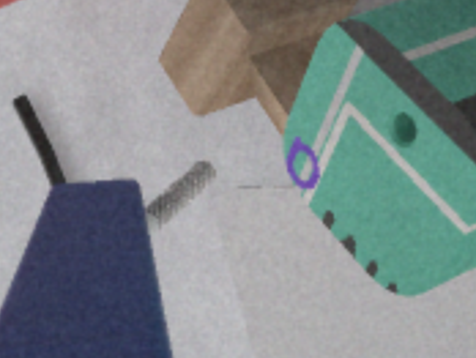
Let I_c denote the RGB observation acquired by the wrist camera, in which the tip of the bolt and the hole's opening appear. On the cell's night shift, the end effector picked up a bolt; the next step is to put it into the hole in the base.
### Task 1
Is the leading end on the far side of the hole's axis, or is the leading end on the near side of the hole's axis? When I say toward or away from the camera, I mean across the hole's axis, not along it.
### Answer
far side

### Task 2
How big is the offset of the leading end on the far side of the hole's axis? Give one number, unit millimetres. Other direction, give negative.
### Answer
10.7

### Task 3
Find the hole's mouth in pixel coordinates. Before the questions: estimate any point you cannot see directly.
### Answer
[402, 128]

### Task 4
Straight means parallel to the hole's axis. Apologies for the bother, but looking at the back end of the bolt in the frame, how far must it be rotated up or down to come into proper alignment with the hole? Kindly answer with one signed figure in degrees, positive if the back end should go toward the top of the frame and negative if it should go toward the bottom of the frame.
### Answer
+12.9°

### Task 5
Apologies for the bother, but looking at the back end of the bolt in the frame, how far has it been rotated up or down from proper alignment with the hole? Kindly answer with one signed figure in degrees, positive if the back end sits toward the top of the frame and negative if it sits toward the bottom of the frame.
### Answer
-12.9°

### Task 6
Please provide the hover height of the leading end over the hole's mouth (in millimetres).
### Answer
20.4 mm

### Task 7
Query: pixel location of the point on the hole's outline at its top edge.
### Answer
[396, 114]

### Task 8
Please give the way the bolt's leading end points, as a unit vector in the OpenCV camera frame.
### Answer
[0.52, -0.47, 0.72]

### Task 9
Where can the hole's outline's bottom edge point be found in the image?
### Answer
[407, 143]

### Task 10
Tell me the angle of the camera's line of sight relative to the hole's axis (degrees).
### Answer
48.5°

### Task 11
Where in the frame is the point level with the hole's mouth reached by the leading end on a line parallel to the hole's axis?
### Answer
[336, 121]

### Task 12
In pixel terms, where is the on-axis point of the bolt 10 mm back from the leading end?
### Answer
[163, 208]

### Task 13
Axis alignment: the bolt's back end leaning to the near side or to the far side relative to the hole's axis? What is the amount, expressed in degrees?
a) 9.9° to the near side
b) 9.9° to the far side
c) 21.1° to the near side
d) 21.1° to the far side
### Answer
c

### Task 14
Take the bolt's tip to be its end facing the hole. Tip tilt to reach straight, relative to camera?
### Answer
21.1° toward the camera.

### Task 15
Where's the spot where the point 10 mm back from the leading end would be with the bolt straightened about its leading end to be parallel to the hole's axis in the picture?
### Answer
[135, 198]
